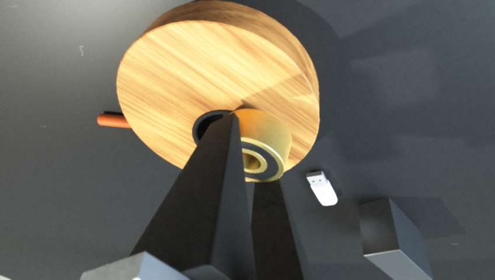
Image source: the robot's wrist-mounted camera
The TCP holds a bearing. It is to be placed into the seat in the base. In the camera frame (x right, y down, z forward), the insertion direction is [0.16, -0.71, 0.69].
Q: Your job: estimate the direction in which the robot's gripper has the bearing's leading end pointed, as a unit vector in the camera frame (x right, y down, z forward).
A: [0.30, -0.76, 0.58]
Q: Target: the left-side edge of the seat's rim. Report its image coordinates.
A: (196, 132)
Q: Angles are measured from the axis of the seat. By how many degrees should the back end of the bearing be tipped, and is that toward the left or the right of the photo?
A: 7°, toward the right.
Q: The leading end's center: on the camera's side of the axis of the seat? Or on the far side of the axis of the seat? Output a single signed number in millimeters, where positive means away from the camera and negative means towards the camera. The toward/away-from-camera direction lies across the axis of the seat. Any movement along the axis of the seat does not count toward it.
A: -15.0
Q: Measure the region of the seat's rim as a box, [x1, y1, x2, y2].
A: [196, 115, 261, 162]
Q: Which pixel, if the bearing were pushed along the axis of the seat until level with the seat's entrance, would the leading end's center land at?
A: (257, 129)
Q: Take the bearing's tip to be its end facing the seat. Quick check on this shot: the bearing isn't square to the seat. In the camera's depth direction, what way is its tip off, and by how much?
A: Toward the camera, 7°
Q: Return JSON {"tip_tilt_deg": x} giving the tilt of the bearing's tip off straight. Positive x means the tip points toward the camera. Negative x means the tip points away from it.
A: {"tip_tilt_deg": 7}
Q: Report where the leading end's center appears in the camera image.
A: (256, 134)
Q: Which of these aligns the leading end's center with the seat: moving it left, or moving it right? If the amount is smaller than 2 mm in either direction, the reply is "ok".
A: left
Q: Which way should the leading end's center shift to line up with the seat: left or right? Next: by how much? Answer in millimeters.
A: left, 15.0 mm
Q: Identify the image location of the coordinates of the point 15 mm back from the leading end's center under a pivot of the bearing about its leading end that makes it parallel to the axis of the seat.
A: (252, 154)
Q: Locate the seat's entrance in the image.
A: (228, 140)
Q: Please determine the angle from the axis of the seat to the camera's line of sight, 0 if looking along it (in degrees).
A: 48°
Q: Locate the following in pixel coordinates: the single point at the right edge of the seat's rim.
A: (260, 148)
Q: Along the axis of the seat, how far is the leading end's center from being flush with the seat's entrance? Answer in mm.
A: 3.9 mm
